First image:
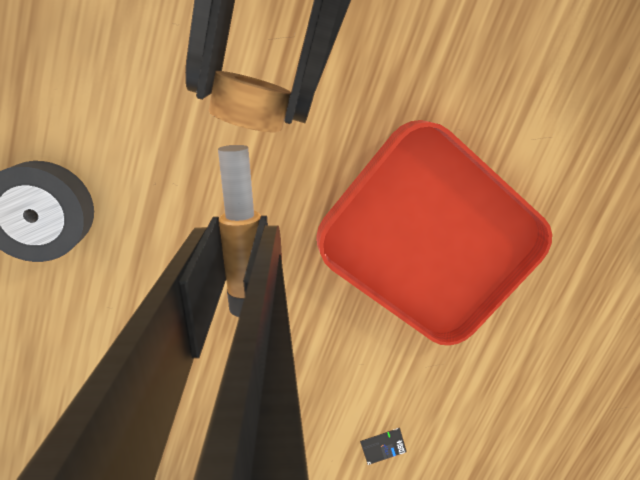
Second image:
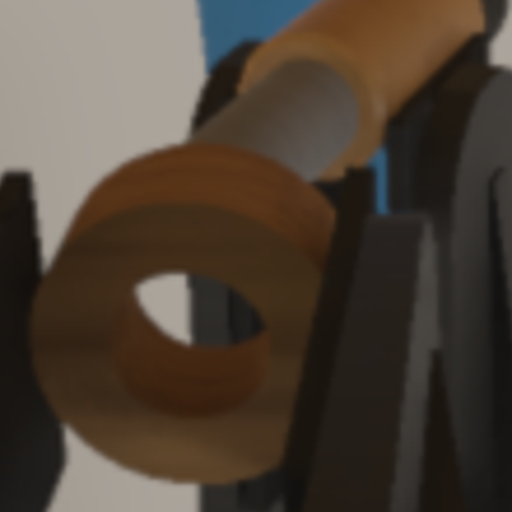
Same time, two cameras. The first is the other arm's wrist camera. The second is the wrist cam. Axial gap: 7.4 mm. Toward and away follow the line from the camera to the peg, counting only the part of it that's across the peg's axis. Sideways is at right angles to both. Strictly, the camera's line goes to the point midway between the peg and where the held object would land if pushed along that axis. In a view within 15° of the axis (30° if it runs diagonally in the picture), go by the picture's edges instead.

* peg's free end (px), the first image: (233, 148)
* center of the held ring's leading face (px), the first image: (245, 120)
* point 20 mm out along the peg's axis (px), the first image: (225, 68)
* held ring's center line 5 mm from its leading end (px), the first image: (249, 101)
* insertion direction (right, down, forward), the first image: [0.02, 0.91, 0.41]
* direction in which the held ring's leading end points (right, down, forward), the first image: [-0.27, 0.89, 0.38]
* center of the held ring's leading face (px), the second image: (211, 279)
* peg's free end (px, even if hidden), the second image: (198, 206)
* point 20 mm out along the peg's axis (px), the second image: (54, 334)
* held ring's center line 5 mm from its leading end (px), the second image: (200, 313)
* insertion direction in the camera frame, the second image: [0.29, -0.41, 0.87]
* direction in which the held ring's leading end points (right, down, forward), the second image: [-0.01, -0.42, 0.91]
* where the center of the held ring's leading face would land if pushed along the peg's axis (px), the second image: (257, 234)
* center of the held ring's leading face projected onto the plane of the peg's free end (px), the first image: (248, 148)
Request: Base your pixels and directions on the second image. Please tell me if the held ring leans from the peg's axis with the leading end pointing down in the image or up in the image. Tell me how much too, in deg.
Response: up, 12°
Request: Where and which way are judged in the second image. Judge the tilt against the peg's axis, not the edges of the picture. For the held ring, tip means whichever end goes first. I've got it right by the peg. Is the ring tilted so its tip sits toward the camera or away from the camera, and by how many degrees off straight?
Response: Tip away from the camera, 13°
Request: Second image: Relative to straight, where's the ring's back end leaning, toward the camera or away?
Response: It's leaning toward the camera.
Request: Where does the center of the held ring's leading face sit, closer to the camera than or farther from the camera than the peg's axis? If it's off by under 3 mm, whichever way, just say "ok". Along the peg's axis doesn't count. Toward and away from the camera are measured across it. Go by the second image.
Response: ok
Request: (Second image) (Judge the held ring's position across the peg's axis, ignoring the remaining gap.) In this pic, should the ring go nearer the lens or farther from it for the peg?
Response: Farther
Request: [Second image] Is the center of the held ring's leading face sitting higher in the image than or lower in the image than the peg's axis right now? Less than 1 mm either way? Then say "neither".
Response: lower
